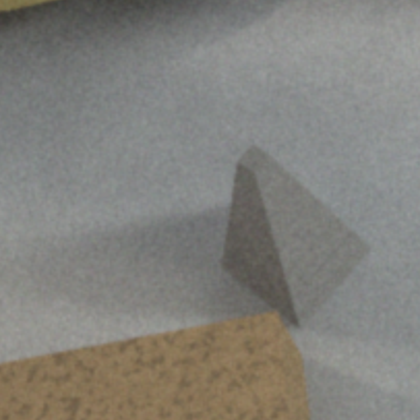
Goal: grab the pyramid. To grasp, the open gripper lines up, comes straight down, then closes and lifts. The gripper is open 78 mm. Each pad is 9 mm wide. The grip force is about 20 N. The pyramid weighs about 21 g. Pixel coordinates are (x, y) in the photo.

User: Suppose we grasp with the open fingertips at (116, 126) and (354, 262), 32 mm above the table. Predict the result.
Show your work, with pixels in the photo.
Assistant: Way in: clear.
The fingers overlap it by 26 mm from their tips.
Width at the pads: 17 mm
Once gripped, the pads press on it about 15° from head-on.
Weight: about 21 g
Center of mass: (286, 232), 2 mm horizontally from the middle of where it's gripped
The pads can hold that.
Answer: It's held firmly, and lifts cleanly.
